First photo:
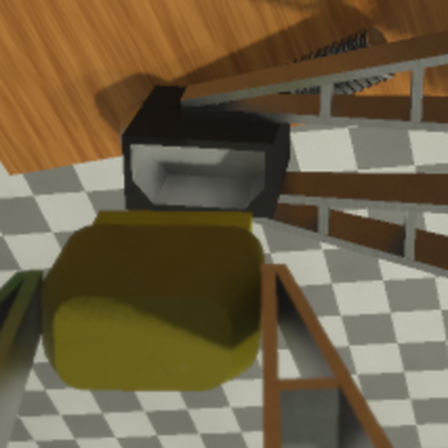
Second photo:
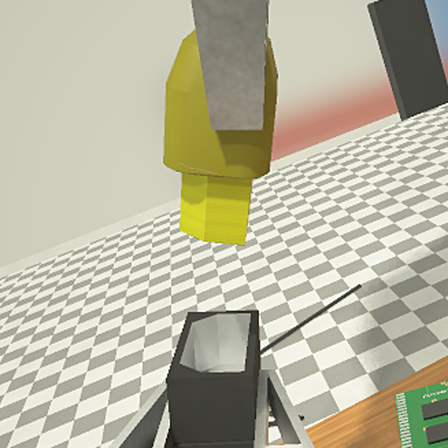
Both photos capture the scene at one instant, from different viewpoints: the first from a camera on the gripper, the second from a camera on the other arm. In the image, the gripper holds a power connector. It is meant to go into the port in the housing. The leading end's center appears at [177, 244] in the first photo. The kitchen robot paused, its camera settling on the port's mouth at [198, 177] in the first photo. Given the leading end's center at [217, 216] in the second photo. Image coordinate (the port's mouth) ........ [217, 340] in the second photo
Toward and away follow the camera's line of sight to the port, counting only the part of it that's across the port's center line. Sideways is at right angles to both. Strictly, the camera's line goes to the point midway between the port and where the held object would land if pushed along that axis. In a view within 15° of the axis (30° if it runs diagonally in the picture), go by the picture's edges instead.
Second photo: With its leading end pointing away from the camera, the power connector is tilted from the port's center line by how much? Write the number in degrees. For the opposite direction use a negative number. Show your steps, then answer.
If it were straight, the power connector would be seen about 74° from end-on
It's seen about 68° from end-on
Its rear end leans 74 - 68 = 6° towards the camera, so its leading end points away from the camera
Final answer: 6
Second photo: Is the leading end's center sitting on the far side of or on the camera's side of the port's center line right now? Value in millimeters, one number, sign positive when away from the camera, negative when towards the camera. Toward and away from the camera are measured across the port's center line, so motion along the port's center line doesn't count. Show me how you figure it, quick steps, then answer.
The second photo: leading end at [217, 216], port at [217, 340]
The first photo: leading end at [177, 244], port at [198, 177]
Let g be the gap along the axis, d the offset away from the second photo's camera, and s the offset to the right in the second photo
s ≈ 1.5 mm
In the second photo it looks 21.0 mm out along the axis: 0.89 g + 0.45 d = 21.0
In the first photo it looks 1.2 mm across the axis (right is positive): -0.87 d - 0.5 s = 1.2
Solving: g = 24.7 mm, d = -2.2 mm
Final answer: -2.2
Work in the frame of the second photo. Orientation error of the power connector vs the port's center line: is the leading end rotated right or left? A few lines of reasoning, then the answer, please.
Leading end at [217, 216]
10 mm back along its center line: [221, 160]
If it were straight, that would be at [213, 159]
The difference has a component of 7.2 px right
At about 6.04 px/mm, that's 7.2 / 6.04 = 1.2 mm
Its rear end leans asin(1.2 / 10) = 7° that way, so its leading end points left
Final answer: left
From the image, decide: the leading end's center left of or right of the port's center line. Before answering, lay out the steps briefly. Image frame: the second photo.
Leading end at [217, 216], port at [217, 340]
Gap along the axis ≈ 24.7 mm
Pushed straight in, it lands at [225, 345]
Its miss has a component of 8.2 px right
Scale that way ≈ 5.46 px/mm
Offset = 8.2 / 5.46 = 1.5 mm
Final answer: right
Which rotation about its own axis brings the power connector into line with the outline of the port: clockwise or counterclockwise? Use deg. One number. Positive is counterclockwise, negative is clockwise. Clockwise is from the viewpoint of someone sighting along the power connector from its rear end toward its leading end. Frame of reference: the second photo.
0
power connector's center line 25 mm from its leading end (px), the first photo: [149, 325]
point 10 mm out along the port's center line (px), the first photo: [185, 205]
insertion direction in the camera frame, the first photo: [0.06, -0.33, 0.94]
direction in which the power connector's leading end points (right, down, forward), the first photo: [-0.04, -0.21, 0.98]
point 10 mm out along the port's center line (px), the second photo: [213, 291]
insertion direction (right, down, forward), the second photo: [0.02, 0.95, 0.30]
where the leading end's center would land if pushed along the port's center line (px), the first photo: [209, 169]
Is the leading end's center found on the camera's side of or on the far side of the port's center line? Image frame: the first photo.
camera's side
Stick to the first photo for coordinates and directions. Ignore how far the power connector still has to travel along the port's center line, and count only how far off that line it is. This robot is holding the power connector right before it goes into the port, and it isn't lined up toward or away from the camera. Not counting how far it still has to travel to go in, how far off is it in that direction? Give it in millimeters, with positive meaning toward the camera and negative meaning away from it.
+2.4 mm
